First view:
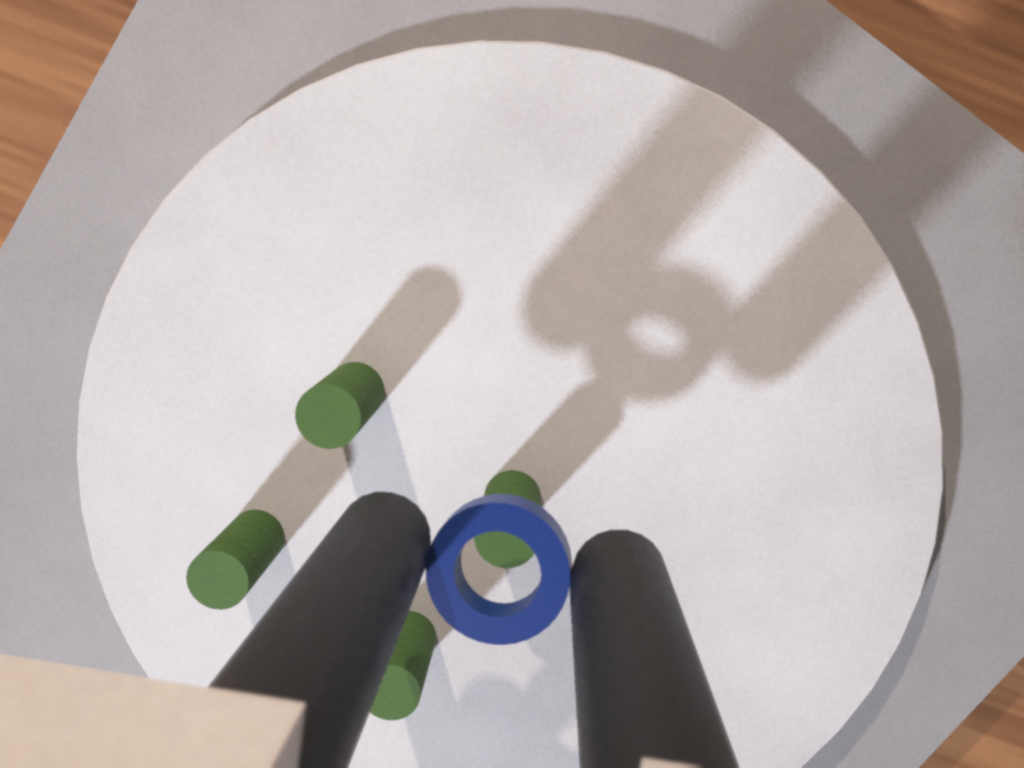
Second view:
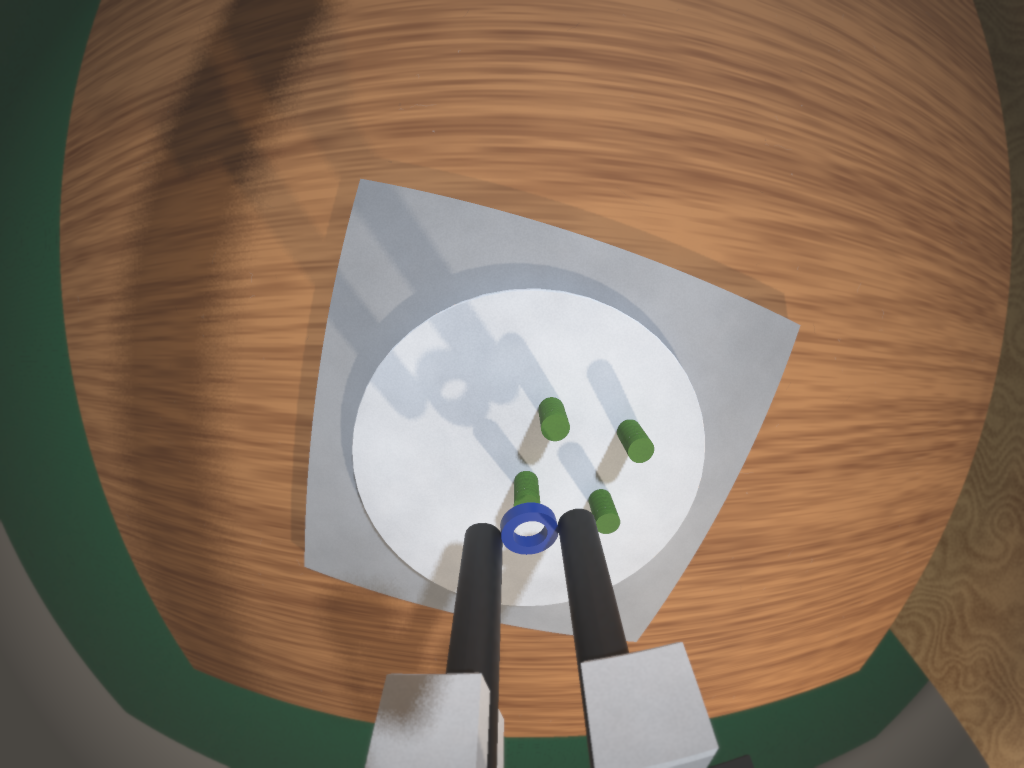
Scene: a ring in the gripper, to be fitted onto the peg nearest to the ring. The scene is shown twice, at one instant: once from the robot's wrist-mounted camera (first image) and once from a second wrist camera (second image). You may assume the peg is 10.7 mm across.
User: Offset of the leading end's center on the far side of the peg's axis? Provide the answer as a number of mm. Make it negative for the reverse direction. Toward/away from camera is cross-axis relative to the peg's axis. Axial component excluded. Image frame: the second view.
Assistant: 0.8

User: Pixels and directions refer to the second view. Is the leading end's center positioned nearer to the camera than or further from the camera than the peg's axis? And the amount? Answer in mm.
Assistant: 0.8 mm further

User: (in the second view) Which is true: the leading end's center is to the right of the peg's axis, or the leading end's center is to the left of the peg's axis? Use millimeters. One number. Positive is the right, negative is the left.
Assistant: 0.1

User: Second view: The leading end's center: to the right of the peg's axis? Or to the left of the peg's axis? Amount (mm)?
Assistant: 0.1 mm right

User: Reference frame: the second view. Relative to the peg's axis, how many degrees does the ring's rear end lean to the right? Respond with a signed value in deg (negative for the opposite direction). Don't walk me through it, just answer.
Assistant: 6

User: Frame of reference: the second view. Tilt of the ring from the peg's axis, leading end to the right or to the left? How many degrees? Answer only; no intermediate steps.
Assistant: 6° left

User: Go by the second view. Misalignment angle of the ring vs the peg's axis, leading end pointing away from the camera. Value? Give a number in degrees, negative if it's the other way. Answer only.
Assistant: -6
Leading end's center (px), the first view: (502, 562)
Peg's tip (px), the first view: (506, 538)
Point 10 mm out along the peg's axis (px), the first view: (502, 563)
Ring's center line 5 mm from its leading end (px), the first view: (498, 572)
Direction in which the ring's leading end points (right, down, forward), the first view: [0.11, -0.09, 0.99]
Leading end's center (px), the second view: (528, 523)
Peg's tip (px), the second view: (527, 505)
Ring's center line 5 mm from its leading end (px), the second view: (529, 532)
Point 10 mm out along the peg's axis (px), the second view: (527, 520)
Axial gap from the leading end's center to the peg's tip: 11.4 mm
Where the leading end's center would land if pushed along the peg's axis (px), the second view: (527, 507)
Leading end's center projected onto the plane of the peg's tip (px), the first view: (506, 533)
